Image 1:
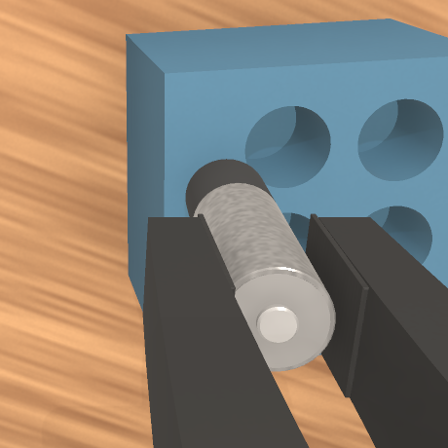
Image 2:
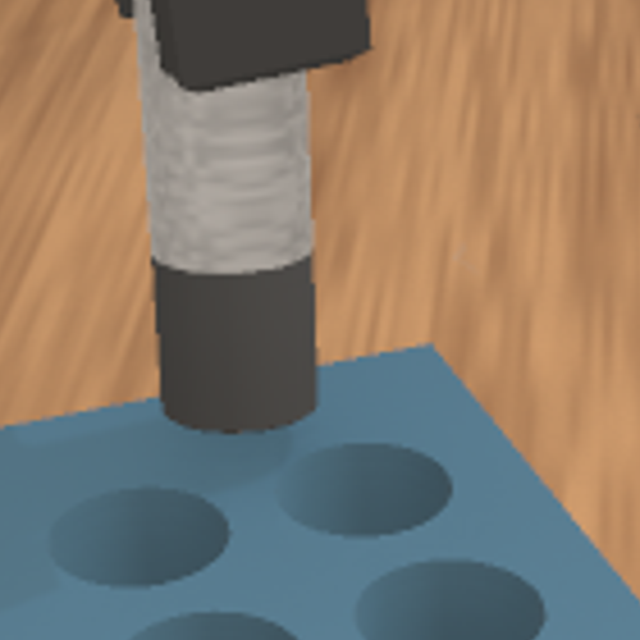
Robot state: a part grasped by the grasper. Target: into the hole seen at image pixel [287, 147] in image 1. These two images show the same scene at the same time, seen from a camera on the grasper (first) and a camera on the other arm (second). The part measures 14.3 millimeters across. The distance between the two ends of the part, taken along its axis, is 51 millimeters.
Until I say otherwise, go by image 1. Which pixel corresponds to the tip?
(225, 196)

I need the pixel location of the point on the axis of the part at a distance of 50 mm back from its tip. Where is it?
(276, 321)

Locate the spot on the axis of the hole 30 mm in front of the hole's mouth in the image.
(359, 208)

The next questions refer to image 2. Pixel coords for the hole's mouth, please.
(363, 488)

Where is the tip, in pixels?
(240, 407)

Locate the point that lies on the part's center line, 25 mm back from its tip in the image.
(226, 134)

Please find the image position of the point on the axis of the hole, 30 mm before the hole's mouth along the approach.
(355, 175)

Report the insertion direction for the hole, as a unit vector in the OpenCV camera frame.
[0.01, 0.80, 0.60]

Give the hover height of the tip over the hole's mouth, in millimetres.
3.3 mm

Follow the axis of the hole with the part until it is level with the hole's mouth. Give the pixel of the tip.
(242, 438)

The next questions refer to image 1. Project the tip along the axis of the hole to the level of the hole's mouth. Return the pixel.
(220, 189)

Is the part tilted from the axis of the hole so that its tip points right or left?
Right

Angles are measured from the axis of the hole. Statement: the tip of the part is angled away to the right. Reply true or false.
true

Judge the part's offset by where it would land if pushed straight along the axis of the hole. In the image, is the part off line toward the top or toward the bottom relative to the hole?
Toward the bottom

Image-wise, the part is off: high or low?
Low

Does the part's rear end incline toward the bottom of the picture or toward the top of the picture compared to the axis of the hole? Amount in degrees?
Up, 3°

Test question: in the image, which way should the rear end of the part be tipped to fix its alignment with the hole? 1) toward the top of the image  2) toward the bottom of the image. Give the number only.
2
